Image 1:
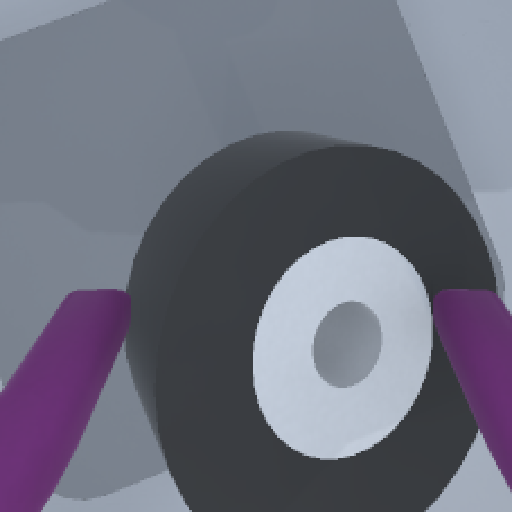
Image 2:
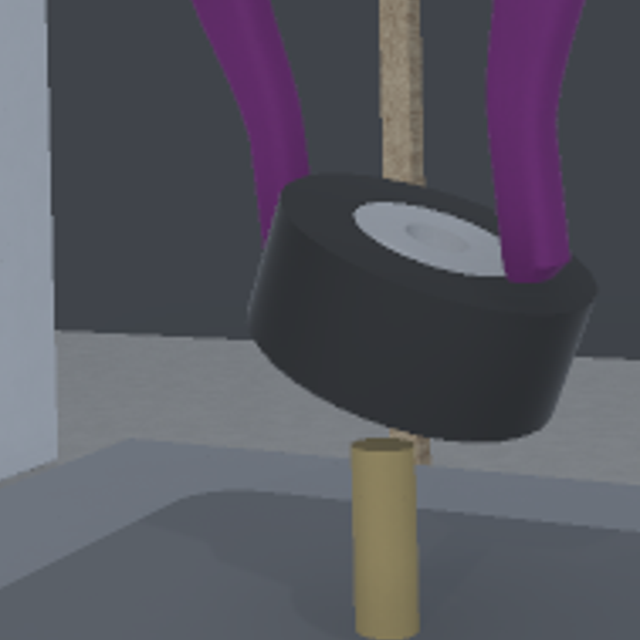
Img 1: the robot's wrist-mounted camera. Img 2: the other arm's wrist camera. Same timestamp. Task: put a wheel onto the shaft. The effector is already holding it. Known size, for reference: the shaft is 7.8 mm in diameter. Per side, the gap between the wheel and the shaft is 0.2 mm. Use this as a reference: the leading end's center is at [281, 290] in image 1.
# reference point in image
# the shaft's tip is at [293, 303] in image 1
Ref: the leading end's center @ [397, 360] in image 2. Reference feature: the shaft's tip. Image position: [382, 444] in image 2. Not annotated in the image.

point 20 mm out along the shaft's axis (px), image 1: [297, 373]
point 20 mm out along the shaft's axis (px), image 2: [378, 282]
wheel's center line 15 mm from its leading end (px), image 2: [432, 253]
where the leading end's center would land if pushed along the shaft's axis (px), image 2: [399, 435]
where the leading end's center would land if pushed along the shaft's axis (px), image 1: [281, 265]
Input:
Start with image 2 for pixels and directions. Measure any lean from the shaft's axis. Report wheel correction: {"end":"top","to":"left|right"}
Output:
{"end":"top","to":"left"}
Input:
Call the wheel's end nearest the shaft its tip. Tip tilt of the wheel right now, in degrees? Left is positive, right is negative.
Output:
+17°
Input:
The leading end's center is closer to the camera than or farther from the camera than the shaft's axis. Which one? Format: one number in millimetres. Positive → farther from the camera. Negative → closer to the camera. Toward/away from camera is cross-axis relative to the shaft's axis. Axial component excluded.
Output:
5.0
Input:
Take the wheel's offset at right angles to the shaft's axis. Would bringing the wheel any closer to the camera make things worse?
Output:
No
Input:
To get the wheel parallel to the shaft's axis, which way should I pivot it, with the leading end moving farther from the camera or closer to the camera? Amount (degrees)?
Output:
closer, 15°
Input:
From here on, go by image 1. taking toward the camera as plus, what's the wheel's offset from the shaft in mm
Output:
+5.2 mm
